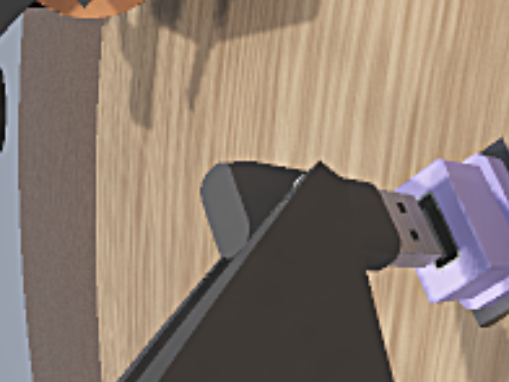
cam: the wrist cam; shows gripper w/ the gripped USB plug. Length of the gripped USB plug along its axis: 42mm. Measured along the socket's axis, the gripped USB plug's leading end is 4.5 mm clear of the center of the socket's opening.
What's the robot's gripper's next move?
Swing the gripped USB plug's rear end 3° toward the bottom of the picture, pivoting on its tip. Turn it 3° clockwise, as seen from its rear end. Then push it straight in.
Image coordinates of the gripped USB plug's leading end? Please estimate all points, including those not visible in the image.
(419, 231)
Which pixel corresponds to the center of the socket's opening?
(434, 231)
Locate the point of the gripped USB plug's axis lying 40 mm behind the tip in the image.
(235, 210)
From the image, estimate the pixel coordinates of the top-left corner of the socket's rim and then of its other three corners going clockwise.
(410, 207), (430, 192), (459, 256), (438, 269)
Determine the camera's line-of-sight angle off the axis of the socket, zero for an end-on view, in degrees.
35°
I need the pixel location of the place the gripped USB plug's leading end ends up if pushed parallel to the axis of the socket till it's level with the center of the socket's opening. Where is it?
(434, 231)
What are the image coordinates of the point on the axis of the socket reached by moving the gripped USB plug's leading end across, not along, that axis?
(418, 230)
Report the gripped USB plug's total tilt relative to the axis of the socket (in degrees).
3°
